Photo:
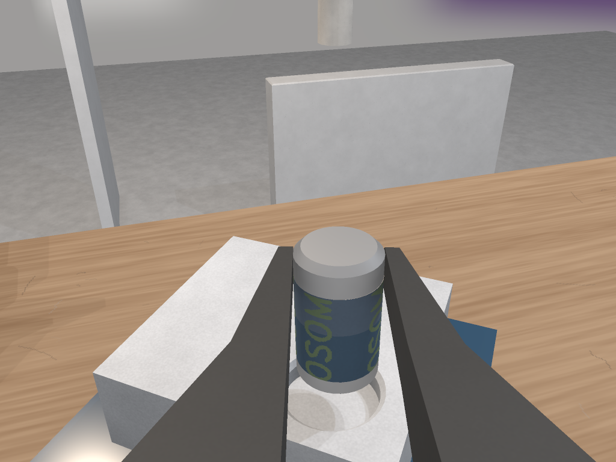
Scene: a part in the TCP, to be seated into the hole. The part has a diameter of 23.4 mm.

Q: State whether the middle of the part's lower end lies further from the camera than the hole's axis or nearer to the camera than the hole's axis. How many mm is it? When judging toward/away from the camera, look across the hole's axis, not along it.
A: 2.1 mm further
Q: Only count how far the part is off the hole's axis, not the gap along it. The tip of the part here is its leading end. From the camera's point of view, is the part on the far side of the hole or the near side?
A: The far side
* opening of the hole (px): [331, 386]
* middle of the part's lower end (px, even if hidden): [337, 368]
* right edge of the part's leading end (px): [370, 369]
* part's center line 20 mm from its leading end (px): [337, 313]
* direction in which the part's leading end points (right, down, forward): [0.02, 0.87, 0.49]
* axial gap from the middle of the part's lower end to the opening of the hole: 5.4 mm
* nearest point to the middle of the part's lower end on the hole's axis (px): [331, 373]
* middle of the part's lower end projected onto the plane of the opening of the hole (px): [336, 381]
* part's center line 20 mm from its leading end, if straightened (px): [338, 313]
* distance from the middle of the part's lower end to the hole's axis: 2.6 mm
